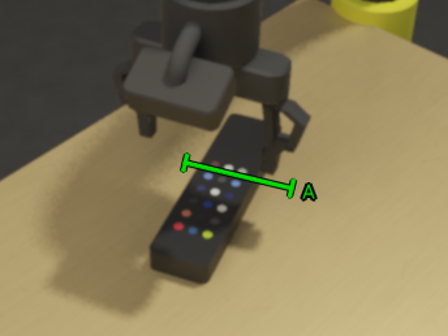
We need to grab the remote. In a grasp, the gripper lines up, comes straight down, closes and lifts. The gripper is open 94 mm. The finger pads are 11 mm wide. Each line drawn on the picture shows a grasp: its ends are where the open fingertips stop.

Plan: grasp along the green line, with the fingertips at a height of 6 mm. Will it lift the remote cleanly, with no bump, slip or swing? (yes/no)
yes
